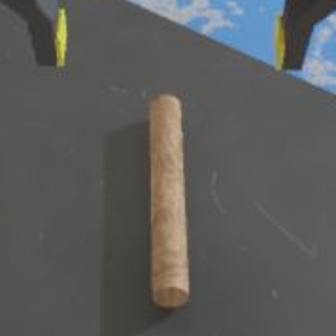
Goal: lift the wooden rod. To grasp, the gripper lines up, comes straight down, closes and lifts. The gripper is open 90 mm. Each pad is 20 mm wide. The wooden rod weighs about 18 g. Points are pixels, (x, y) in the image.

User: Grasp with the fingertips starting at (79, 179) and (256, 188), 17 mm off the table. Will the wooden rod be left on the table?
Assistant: Yes
